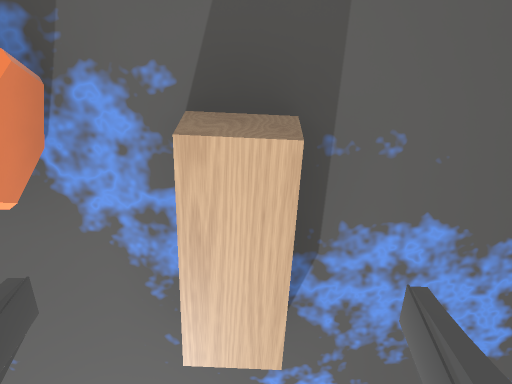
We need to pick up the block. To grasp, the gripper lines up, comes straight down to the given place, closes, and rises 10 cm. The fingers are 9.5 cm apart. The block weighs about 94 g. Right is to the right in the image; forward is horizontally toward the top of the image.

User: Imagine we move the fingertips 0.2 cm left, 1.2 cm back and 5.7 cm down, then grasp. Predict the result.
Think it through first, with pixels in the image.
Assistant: Open fingertips: (106, 221) and (352, 226)
Their height above the table: 3.2 cm
Way in: clear.
Between the pads: nothing. They close 0.3 cm short of it.
Answer: The fingers miss it, and close on air.
